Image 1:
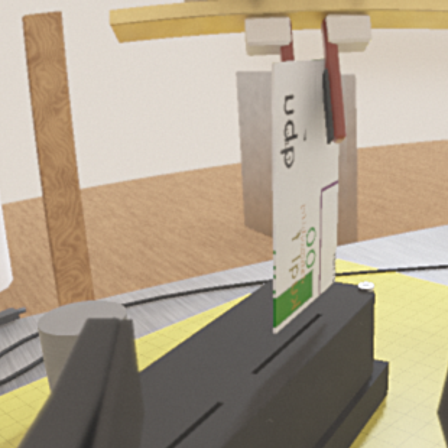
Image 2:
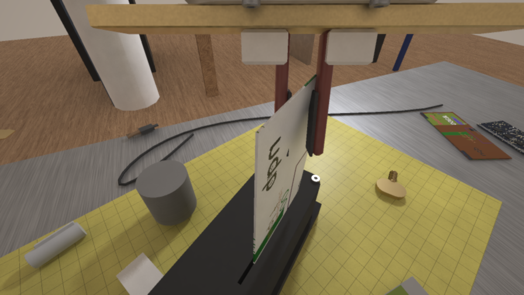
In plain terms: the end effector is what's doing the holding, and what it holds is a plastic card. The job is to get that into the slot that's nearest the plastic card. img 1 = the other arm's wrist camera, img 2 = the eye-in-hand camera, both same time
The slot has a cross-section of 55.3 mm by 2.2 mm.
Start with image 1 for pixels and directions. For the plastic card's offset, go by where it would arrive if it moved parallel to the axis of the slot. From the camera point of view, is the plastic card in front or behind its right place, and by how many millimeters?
Behind, 6.4 mm

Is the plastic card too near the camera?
No

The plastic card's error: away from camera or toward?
Away from the camera.

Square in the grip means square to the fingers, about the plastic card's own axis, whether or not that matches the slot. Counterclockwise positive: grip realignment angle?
+30°

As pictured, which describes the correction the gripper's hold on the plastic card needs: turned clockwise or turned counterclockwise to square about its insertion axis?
It needs to be turned counterclockwise.

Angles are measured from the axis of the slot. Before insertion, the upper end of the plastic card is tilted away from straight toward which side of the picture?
Right

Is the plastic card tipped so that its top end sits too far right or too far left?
right

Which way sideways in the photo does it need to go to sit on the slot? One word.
left

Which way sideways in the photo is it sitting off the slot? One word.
right
